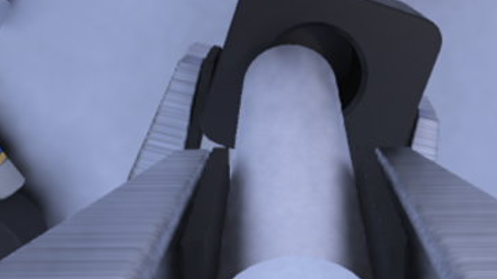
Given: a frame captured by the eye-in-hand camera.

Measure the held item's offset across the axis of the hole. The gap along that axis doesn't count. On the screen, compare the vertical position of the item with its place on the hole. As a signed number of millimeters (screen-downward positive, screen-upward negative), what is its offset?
+0.9 mm
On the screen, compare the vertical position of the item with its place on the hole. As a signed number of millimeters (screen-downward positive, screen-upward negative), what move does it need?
-0.9 mm
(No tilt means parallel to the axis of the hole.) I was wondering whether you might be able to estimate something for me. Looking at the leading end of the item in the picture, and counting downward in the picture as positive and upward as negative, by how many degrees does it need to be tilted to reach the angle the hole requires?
+10°
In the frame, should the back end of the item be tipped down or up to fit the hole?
up
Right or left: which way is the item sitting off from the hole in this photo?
left
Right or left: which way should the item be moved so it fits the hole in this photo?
right
